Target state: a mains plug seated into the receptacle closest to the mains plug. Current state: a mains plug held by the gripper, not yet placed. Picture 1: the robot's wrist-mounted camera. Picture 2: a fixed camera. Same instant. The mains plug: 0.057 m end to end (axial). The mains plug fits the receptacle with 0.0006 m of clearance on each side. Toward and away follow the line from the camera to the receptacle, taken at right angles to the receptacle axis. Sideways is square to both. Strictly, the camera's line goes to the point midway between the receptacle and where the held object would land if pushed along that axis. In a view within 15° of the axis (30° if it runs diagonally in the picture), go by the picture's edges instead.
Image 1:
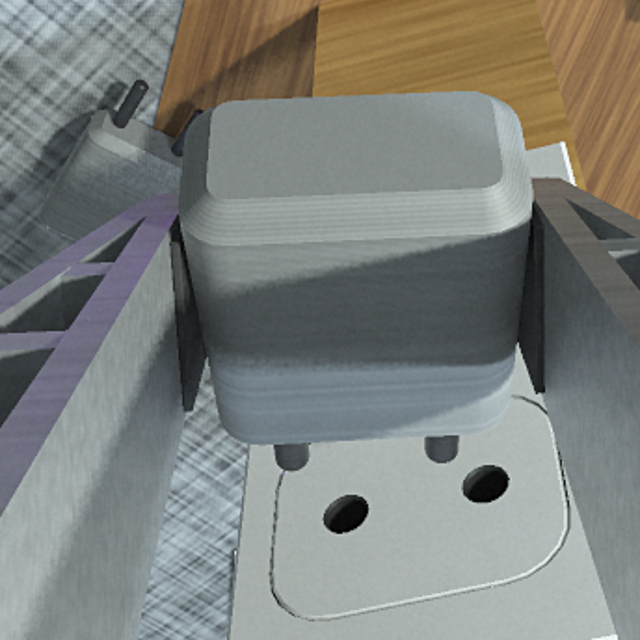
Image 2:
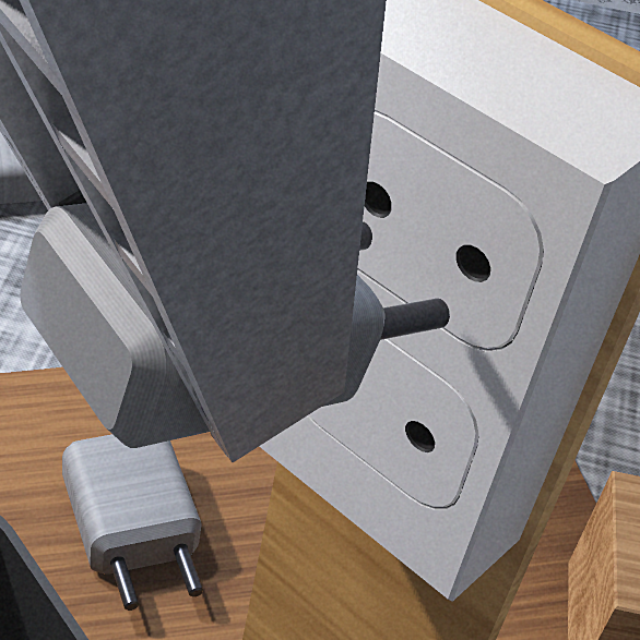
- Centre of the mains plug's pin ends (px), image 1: (367, 454)
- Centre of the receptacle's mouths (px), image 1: (415, 499)
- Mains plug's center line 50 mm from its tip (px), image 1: (356, 189)
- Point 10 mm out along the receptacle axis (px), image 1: (394, 447)
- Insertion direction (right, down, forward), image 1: [0.27, 0.81, 0.52]
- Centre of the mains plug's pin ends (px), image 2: (402, 272)
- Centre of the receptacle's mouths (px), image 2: (423, 230)
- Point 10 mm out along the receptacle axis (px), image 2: (381, 260)
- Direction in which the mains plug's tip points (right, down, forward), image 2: [0.85, -0.14, 0.50]
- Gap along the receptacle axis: 9.7 mm
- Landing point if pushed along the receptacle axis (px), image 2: (442, 244)
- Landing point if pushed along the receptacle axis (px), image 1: (388, 503)
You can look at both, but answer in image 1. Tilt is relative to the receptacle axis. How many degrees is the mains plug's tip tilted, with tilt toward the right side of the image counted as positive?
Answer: -10.6°
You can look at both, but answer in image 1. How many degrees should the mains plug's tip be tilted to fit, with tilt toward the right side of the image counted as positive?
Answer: 10.6°
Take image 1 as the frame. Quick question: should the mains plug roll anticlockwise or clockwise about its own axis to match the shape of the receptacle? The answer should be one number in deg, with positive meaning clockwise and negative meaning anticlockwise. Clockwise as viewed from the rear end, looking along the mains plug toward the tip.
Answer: 0.0
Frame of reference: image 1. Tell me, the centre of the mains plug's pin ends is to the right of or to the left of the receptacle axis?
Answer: Left
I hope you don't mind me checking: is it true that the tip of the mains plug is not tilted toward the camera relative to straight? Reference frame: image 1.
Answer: Yes
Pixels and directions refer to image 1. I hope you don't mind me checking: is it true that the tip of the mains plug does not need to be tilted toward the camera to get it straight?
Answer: No
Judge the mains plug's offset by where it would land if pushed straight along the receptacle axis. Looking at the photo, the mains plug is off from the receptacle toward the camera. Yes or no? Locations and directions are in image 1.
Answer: No
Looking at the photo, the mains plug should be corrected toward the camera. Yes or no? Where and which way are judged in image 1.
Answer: Yes
